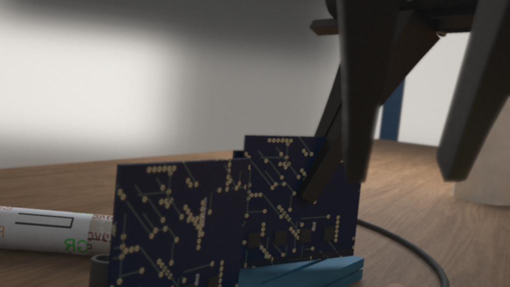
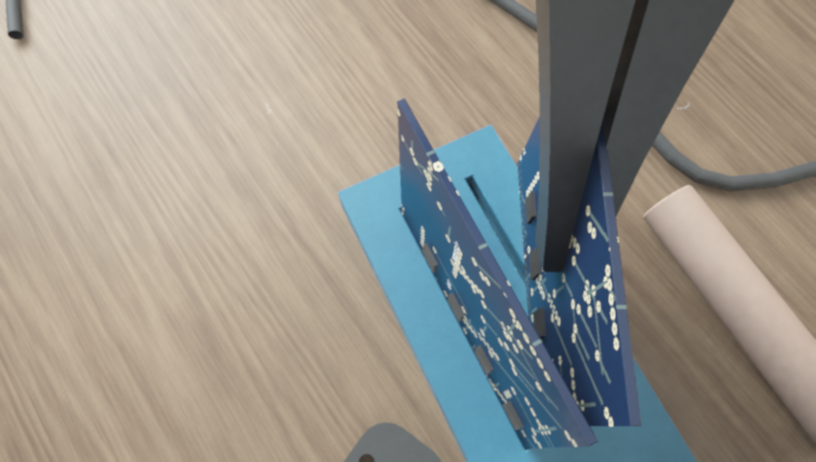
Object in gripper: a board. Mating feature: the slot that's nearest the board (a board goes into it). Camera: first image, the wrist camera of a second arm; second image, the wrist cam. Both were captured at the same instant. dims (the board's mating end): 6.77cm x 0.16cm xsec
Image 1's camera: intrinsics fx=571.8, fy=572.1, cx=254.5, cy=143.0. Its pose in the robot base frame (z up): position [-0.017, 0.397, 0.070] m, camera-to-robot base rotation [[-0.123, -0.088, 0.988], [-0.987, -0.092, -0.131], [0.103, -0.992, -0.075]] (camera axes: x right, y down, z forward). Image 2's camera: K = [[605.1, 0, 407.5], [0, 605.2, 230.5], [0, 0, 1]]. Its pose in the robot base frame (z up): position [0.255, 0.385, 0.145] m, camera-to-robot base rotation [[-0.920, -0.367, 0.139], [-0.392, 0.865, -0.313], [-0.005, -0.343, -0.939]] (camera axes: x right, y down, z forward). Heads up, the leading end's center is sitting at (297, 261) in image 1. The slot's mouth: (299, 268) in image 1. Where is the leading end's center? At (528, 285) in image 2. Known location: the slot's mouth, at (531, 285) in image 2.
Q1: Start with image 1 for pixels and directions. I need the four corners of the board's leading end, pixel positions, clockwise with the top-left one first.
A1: (236, 268), (349, 255), (351, 256), (237, 269)

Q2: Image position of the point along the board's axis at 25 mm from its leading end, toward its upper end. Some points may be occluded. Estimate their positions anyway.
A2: (302, 210)

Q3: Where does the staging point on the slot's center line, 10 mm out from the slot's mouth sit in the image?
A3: (301, 247)

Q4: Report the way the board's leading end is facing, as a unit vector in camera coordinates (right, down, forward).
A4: [-0.08, 0.99, 0.12]

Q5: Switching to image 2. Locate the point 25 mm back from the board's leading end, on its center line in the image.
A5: (554, 260)

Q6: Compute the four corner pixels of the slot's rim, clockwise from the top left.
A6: (466, 180), (473, 177), (605, 404), (597, 409)

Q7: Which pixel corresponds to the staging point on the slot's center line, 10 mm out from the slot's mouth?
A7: (538, 274)

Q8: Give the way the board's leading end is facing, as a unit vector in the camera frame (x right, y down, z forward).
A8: [-0.02, 0.31, 0.95]

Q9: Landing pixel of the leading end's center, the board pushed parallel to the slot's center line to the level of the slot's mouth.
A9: (527, 288)

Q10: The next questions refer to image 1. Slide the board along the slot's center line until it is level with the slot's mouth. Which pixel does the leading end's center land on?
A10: (296, 267)

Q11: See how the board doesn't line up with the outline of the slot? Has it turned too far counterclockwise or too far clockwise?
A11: clockwise

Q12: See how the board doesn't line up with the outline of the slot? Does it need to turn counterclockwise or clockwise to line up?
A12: counterclockwise

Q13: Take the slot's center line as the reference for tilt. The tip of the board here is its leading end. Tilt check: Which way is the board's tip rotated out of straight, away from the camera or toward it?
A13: The tip is rotated 3° away from the camera.

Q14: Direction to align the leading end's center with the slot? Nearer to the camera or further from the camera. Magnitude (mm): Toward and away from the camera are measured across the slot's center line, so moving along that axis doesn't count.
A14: 0.5 mm nearer

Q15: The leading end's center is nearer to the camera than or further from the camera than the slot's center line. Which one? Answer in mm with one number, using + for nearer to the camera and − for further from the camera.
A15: -0.5

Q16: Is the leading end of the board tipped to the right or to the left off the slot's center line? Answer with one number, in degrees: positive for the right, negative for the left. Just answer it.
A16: 1

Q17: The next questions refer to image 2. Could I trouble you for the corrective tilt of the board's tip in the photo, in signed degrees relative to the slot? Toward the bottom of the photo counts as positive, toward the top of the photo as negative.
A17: +2°

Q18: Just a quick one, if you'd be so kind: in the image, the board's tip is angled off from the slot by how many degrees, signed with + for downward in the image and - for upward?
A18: -2°

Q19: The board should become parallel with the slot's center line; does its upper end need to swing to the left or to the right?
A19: Left

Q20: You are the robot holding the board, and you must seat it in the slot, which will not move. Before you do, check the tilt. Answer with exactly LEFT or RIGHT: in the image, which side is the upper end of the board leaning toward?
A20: RIGHT
